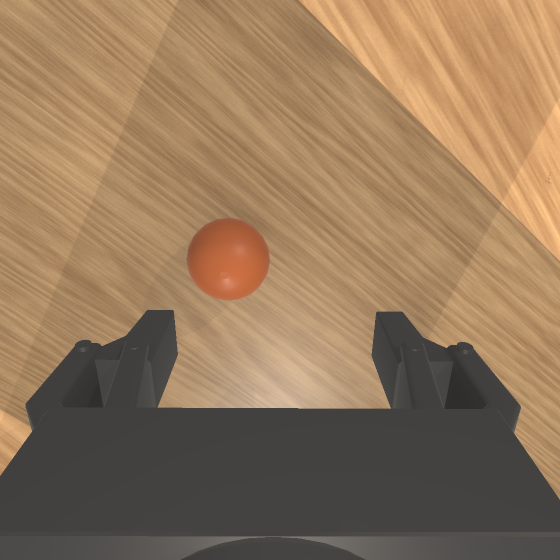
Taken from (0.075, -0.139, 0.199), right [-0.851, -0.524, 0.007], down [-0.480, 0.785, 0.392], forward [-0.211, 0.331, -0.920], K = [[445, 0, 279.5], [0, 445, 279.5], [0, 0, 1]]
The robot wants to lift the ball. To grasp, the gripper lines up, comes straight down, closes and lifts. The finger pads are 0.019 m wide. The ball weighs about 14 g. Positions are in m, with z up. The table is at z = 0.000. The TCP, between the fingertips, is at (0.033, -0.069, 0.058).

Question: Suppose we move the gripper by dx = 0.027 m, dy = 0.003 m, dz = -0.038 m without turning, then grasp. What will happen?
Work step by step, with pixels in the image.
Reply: Open fingertips: (133, 265) and (301, 266)
Their height above the table: 0.020 m
Way in: clear.
The fingers overlap it by 0.016 m from their tips.
Width at the pads: 0.034 m
Once gripped, the pads press on it about 10° from head-on.
Weight: about 14 g
Center of mass: (228, 259), 0.002 m horizontally from the middle of where it's gripped
The pads can hold that.
Answer: It's held firmly, and lifts cleanly.

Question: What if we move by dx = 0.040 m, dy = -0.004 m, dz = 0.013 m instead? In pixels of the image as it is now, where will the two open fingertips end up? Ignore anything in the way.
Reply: (58, 286) and (287, 288)

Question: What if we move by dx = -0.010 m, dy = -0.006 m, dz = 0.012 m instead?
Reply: (202, 351) and (414, 353)
